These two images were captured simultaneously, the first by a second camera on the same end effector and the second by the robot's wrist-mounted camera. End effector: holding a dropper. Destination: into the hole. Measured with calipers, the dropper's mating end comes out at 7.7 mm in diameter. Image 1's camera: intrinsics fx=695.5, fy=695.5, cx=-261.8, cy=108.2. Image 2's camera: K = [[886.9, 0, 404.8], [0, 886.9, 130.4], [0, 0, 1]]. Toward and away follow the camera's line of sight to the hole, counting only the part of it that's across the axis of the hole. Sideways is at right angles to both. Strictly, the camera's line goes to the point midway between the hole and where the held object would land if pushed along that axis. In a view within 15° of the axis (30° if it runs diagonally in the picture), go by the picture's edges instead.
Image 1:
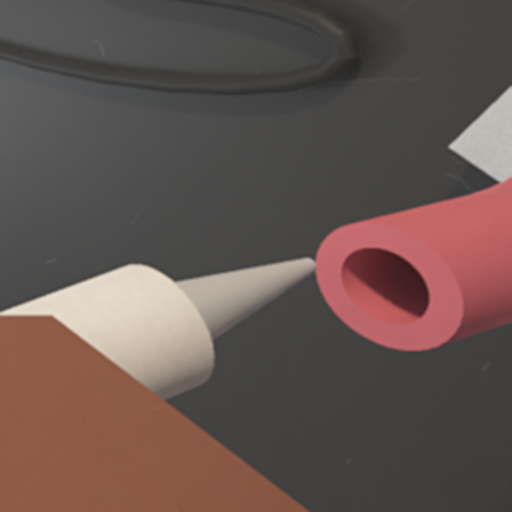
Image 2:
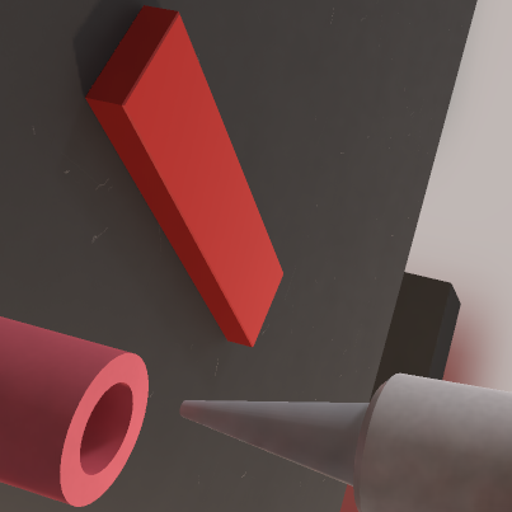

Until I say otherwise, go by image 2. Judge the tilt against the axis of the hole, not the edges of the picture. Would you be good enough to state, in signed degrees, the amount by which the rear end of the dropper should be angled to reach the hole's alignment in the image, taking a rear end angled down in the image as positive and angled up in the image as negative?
+4°

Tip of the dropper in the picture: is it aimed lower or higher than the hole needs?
lower

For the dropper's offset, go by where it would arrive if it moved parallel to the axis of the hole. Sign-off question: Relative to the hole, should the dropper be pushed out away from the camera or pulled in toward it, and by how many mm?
In toward the camera, 2.8 mm

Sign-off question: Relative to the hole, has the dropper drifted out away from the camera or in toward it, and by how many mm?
Out away from the camera, 2.8 mm

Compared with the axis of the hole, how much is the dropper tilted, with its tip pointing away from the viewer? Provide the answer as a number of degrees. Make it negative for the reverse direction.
8

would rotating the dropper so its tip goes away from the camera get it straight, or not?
no

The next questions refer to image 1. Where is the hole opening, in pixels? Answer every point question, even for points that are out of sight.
[383, 285]

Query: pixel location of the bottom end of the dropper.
[310, 264]

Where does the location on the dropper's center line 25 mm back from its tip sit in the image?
[130, 335]

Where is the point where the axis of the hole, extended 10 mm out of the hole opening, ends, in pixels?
[317, 304]

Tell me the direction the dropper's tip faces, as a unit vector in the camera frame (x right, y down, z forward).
[0.94, -0.26, 0.20]

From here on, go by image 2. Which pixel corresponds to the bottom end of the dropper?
[184, 408]

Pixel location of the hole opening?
[107, 428]

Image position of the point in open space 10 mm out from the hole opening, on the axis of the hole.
[203, 456]

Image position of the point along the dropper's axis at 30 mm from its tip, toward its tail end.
[483, 468]

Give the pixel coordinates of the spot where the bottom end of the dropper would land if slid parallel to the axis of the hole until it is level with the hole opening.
[134, 393]

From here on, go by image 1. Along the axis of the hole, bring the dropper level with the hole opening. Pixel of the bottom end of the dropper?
[344, 255]
